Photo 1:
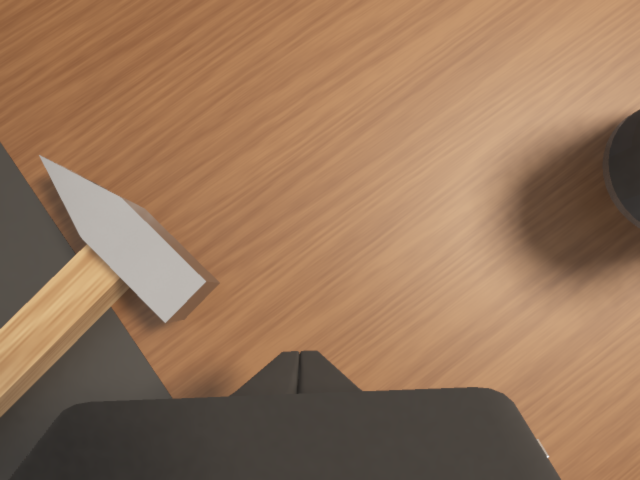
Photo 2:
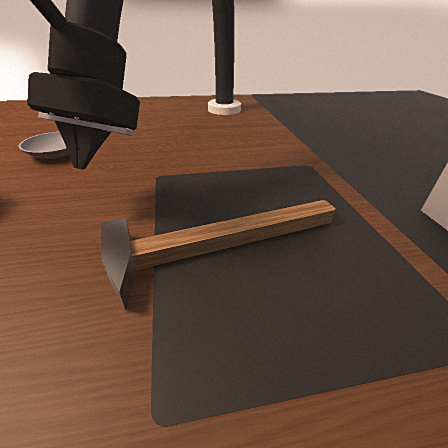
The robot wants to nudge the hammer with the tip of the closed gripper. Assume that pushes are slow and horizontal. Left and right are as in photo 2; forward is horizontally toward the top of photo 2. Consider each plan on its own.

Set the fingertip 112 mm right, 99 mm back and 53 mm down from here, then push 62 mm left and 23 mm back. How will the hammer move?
It slides, and turns clockwise by about 30° (seen from above).

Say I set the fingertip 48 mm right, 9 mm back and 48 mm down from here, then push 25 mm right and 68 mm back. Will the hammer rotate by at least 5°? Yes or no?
No

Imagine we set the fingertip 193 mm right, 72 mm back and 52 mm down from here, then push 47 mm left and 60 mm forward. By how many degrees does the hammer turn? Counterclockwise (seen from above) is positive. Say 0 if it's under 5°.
28

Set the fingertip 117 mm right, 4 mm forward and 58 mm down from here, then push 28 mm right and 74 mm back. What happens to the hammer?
It slides, and turns clockwise by about 20° (seen from above).

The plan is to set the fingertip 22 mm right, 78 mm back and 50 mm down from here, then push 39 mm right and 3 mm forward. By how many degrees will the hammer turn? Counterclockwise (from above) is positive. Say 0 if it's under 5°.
0

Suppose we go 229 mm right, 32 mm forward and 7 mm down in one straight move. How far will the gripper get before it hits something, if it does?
All the way

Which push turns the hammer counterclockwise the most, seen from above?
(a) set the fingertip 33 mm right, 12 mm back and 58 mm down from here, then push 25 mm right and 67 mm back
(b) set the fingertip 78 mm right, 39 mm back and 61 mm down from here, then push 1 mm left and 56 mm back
(a)
